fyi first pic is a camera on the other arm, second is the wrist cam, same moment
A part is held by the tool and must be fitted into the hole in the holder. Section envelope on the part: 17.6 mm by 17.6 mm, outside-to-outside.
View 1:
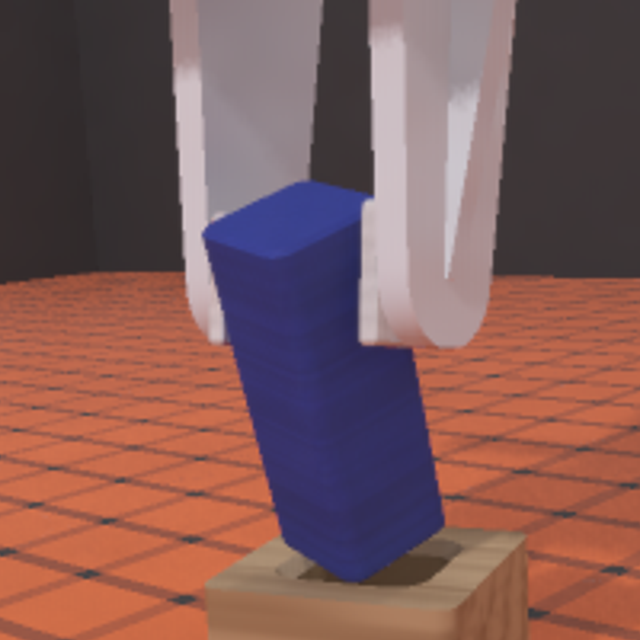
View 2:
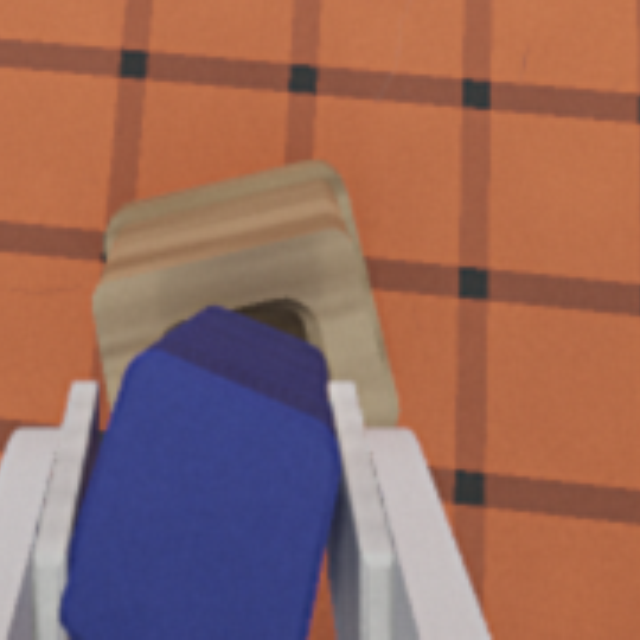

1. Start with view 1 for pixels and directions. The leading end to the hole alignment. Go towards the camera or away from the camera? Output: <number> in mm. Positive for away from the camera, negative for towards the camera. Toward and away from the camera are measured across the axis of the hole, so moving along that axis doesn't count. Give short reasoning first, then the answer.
View 1: leading end at (364,535), hole at (370,558)
View 2: leading end at (246,404), hole at (249,402)
Let g be the gap along the axis, d the offset away from view 1's camera, and s the offset to the right in view 1
s ≈ -0.7 mm
In view 1 it looks 3.3 mm out along the axis: 0.96 g + 0.3 d = 3.3
In view 2 it looks -0.4 mm across the axis (right is positive): 0.58 d - 0.81 s = -0.4
Solving: g = 4.0 mm, d = -1.7 mm
=> +1.7
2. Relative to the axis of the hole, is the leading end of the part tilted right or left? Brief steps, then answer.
Leading end at (364,535)
30 mm back along its center line: (320,343)
If it were straight, that would be at (352,318)
The difference has a component of 32.8 px left
At about 7.72 px/mm, that's 32.8 / 7.72 = 4.2 mm
Its tail end leans asin(4.2 / 30) = 8° that way, so its leading end points right
=> right
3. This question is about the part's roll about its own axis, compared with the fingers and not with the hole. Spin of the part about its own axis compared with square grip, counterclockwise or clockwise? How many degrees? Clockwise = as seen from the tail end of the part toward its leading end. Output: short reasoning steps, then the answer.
Across its leading end, its midline runs from (319,563) to (407,507)
Square in the fingers, that would run from (333,569) to (393,502)
So it's rolled about 19° clockwise
=> 19 degrees clockwise
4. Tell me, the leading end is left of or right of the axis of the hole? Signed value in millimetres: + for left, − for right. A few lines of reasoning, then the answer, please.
Leading end at (364,535), hole at (370,558)
Gap along the axis ≈ 4.0 mm
Pushed straight in, it lands at (365,562)
Its miss has a component of 5.4 px left
Scale that way ≈ 7.21 px/mm
Offset = 5.4 / 7.21 = 0.7 mm
=> +0.7
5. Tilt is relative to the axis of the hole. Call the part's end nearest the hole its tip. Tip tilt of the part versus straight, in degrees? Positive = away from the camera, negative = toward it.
+19°
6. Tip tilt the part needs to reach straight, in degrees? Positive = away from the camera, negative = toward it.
-19°
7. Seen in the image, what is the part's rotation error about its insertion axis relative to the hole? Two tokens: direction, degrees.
clockwise 30
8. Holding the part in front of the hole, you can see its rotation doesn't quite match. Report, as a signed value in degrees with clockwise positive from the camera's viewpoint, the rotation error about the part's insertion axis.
+30 degrees
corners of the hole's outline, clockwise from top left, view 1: (282,572), (336,535), (454,544), (409,584)
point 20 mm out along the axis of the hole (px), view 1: (363,418)
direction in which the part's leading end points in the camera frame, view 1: [0.22, 0.84, 0.49]
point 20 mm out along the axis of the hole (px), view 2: (250,518)
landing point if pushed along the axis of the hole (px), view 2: (245,386)
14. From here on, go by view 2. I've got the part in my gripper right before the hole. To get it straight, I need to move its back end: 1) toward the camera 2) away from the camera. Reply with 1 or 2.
2
